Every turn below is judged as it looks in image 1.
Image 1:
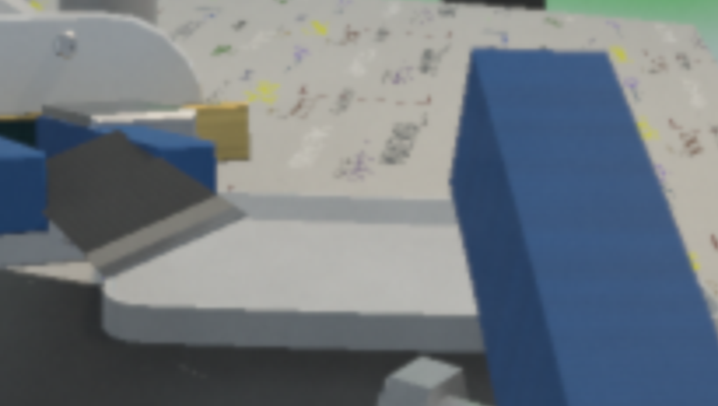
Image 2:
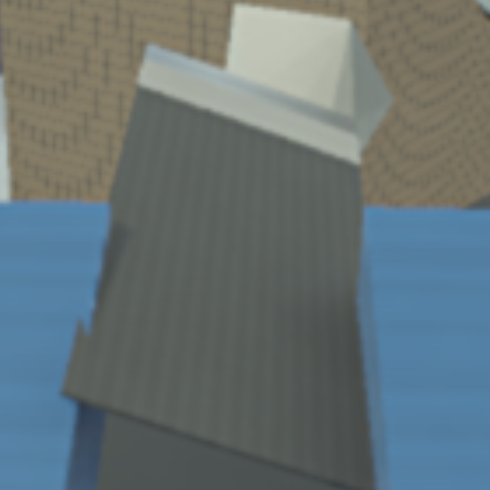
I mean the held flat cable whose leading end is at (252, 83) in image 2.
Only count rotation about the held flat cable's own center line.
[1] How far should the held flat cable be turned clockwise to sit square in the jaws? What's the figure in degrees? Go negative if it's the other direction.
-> 20
